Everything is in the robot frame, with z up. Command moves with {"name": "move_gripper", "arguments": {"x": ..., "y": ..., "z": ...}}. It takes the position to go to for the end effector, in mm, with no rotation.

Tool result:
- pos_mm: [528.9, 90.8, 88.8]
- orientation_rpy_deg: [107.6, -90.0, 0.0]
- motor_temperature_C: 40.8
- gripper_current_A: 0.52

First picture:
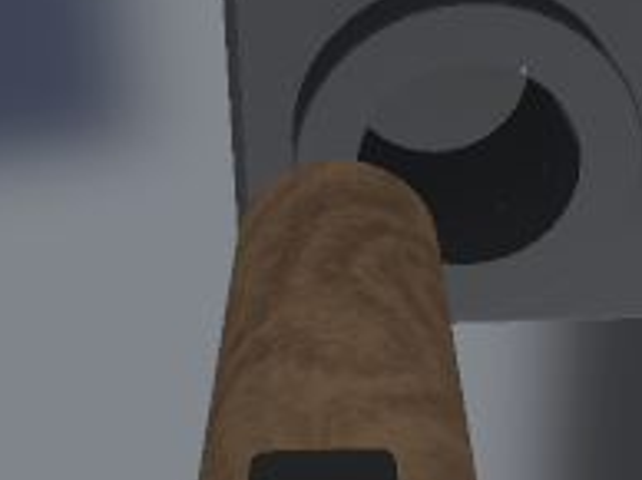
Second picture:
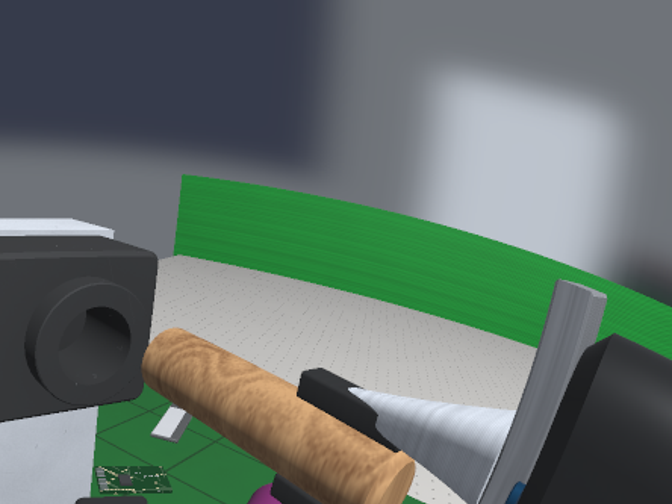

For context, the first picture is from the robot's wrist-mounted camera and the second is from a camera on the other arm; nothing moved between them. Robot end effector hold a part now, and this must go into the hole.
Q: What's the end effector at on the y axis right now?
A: 90.8

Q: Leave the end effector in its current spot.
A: {"name": "move_gripper", "arguments": {"x": 528.9, "y": 90.8, "z": 88.8}}

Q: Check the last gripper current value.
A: 0.52 A
